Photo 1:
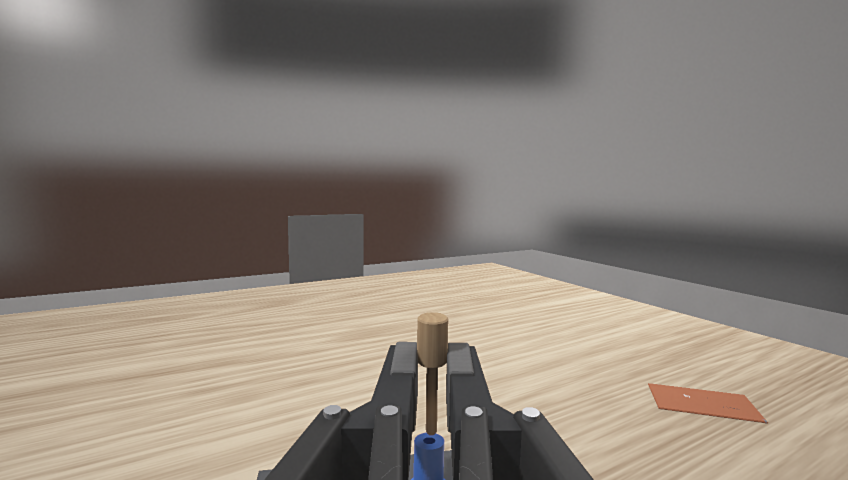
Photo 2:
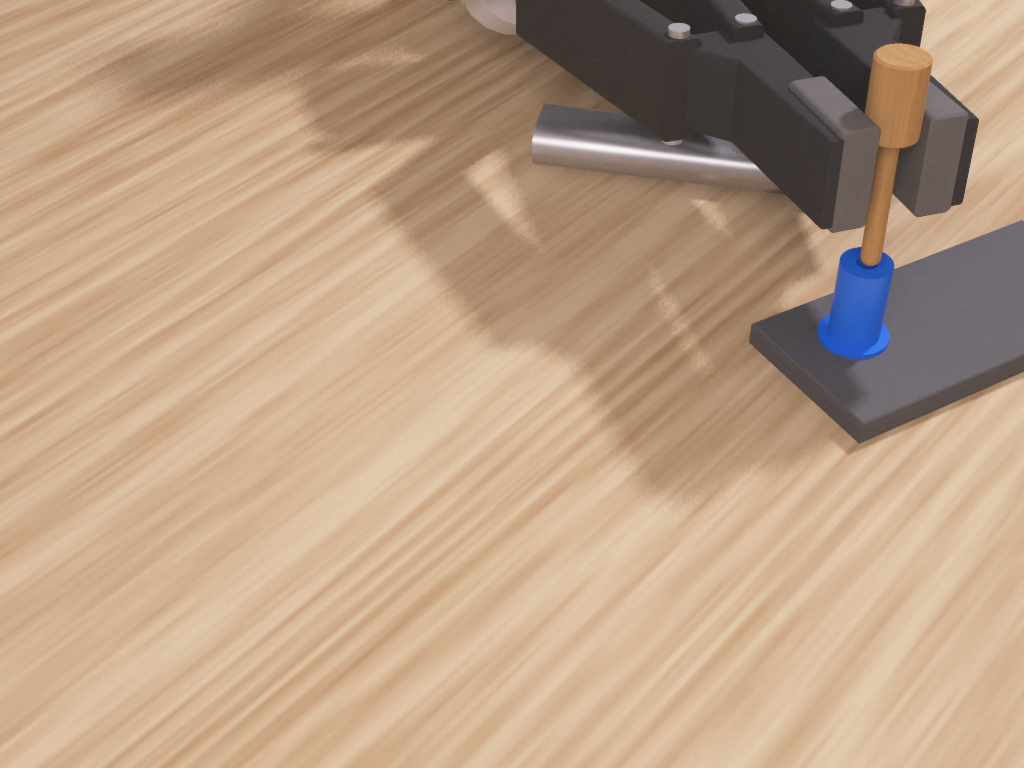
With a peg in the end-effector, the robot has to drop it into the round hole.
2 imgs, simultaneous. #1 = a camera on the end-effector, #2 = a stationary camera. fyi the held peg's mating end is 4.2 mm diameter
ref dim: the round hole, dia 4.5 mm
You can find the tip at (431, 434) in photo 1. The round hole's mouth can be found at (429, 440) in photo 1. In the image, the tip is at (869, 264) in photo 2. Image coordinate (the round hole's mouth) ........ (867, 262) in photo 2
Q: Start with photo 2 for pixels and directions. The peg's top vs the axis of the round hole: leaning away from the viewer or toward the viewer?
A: Away
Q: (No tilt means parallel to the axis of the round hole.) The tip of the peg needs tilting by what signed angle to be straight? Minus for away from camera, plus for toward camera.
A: -3°
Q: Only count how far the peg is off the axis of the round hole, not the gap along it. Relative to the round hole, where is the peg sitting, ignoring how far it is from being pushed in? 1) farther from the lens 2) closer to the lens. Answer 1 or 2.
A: 2
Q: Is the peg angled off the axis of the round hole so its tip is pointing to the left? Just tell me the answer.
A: No
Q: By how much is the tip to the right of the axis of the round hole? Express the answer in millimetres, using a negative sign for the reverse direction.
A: 0.6
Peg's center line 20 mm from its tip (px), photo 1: (431, 385)
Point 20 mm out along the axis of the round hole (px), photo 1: (430, 389)
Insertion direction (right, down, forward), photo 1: [-0.02, 0.99, 0.15]
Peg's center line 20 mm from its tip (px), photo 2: (883, 178)
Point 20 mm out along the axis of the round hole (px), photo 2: (882, 180)
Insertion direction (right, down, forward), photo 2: [-0.01, 0.76, 0.65]
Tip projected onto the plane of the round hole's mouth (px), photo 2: (868, 269)
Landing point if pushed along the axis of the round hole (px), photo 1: (431, 437)
